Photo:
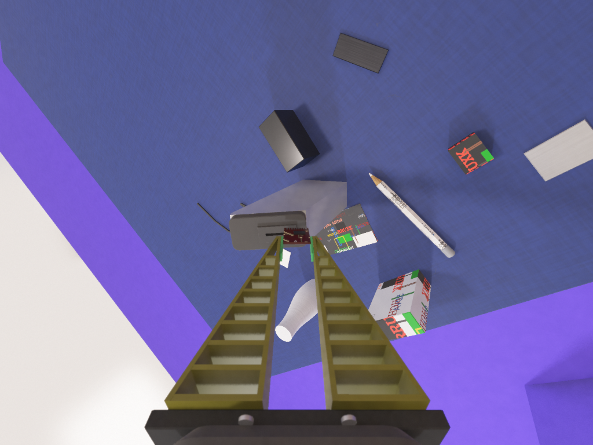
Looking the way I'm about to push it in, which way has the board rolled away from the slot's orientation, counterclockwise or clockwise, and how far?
Clockwise, 4°.
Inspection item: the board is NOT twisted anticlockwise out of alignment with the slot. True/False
True
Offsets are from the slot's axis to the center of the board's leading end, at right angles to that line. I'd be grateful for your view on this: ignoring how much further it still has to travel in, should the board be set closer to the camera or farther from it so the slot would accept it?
farther
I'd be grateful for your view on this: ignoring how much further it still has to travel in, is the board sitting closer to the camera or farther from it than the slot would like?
closer
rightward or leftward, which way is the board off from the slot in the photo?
rightward
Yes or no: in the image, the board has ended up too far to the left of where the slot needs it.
No
